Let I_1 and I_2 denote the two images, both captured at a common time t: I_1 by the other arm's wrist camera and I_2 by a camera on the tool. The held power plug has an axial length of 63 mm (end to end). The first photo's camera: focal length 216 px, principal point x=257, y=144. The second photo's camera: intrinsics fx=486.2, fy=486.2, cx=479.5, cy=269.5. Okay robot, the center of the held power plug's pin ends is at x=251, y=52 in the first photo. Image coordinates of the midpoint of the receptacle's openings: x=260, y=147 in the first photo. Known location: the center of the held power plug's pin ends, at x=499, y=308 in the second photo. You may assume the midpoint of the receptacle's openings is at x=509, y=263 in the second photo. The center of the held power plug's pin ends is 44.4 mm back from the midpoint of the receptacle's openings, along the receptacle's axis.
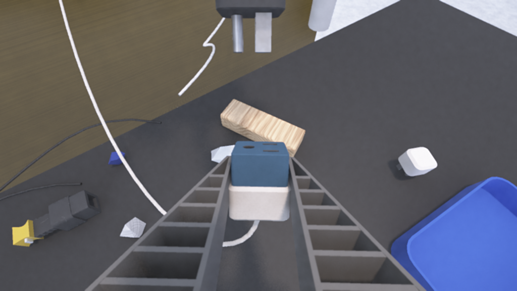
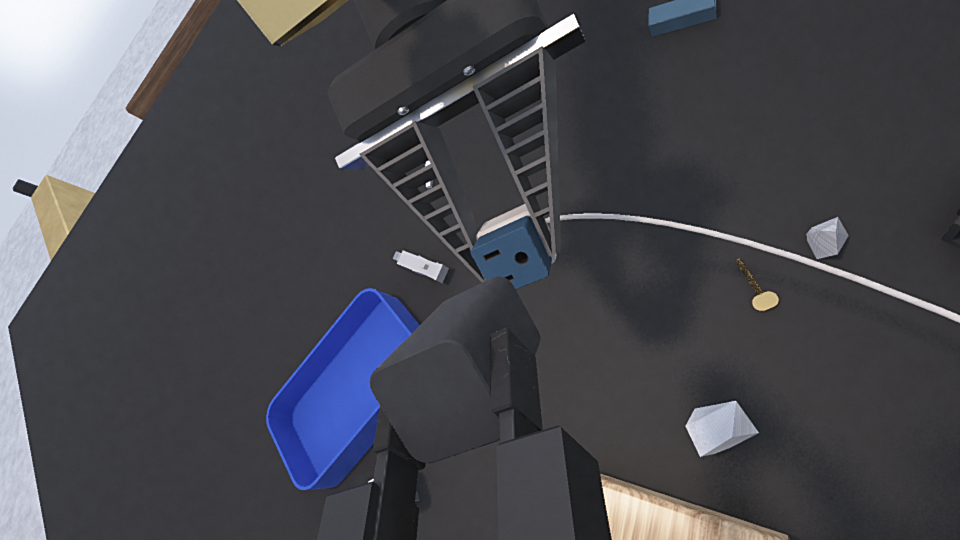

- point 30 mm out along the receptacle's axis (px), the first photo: x=261, y=85
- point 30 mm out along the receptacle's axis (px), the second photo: x=496, y=295
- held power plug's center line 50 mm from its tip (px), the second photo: x=453, y=378
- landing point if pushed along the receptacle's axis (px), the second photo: x=518, y=258
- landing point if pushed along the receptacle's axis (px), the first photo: x=250, y=147
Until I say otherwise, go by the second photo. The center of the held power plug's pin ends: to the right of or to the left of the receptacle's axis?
right
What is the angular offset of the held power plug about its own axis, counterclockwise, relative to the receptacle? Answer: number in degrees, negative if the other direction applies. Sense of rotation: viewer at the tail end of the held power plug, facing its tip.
3
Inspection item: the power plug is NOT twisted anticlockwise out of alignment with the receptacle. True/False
False
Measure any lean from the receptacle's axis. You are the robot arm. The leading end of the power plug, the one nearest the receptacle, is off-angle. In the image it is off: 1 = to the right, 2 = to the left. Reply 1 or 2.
1
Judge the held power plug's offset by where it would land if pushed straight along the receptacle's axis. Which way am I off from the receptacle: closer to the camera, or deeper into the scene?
Closer to the camera.
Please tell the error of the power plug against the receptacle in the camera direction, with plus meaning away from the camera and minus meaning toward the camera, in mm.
-3.9 mm
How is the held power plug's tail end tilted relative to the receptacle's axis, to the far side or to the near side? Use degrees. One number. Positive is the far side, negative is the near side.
-6
